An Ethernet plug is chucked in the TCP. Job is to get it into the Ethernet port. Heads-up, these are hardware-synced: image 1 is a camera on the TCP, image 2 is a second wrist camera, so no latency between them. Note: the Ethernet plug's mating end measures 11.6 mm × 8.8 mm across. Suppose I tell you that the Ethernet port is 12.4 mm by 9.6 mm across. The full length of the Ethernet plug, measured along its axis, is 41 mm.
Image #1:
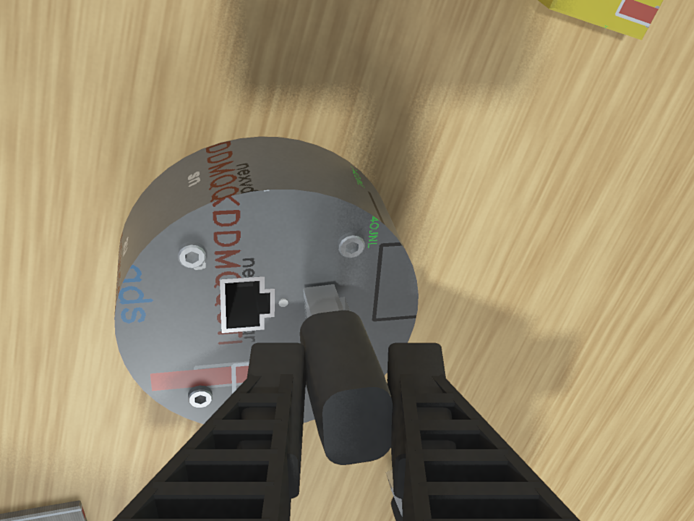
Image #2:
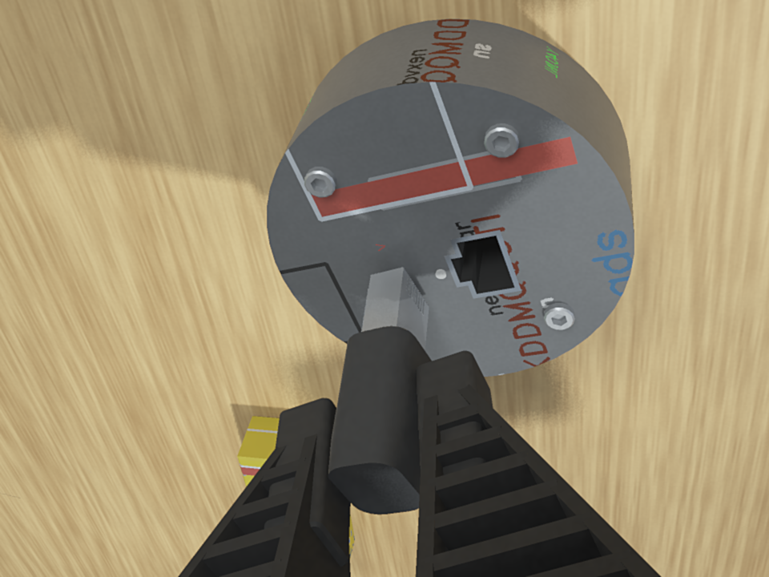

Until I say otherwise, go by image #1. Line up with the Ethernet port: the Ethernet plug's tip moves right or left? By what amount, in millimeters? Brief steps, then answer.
Leading end at [319, 309], Ethernet port at [242, 305]
Gap along the axis ≈ 3.2 mm
Pushed straight in, it lands at [317, 300]
Its miss has a component of 73.8 px right
Scale that way ≈ 4.66 px/mm
Offset = 73.8 / 4.66 = 15.8 mm
Answer: left, 15.8 mm
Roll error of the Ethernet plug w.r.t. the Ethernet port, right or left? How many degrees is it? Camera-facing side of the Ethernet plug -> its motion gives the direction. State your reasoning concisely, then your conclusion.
Across its leading end, its midline runs from [299, 311] to [339, 306]
Matched to the Ethernet port, that would run from [299, 310] to [339, 308]
So it's rolled about 4° left
Answer: left, 4°
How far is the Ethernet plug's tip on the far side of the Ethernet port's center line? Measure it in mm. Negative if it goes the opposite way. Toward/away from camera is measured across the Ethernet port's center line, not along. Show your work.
Image #1: leading end at [319, 309], Ethernet port at [242, 305]
Image #2: leading end at [400, 290], Ethernet port at [486, 265]
Let g be the gap along the axis, d the offset away from image #1's camera, and s the offset to the right in image #1
s ≈ 15.8 mm
In image #1 it looks 3.5 mm out along the axis: 0.61 g + 0.79 d - 0.06 s = 3.5
In image #2 it looks 6.7 mm out along the axis: 0.63 g - 0.65 d + 0.42 s = 6.7
Solving: g = 3.3 mm, d = 3.1 mm
Answer: 3.1
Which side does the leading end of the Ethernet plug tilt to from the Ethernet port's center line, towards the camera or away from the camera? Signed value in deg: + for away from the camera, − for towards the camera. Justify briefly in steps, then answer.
Leading end at [319, 309]
30 mm back along its center line: [345, 389]
If it were straight, that would be at [347, 409]
The difference has a component of 18.2 px towards the camera
At about 3.89 px/mm, that's 18.2 / 3.89 = 4.7 mm
Its back end leans asin(4.7 / 30) = 9° that way, so its leading end points away from the camera
Answer: 9
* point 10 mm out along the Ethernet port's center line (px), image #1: [247, 334]
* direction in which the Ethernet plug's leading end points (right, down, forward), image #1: [-0.19, -0.42, 0.89]
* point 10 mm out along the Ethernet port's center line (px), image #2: [481, 301]
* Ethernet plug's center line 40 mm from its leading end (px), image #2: [377, 483]
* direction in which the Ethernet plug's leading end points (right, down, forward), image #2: [0.10, -0.75, 0.66]
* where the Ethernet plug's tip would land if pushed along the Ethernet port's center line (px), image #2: [403, 279]
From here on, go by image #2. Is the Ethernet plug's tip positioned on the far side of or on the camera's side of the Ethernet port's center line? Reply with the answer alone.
far side
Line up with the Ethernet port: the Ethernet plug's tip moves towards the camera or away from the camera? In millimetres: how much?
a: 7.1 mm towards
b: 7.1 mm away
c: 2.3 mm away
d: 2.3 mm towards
a
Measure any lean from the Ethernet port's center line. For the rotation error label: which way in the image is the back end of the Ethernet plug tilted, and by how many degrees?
Right, 5°
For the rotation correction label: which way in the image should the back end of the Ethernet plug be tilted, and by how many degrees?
Left, 5°
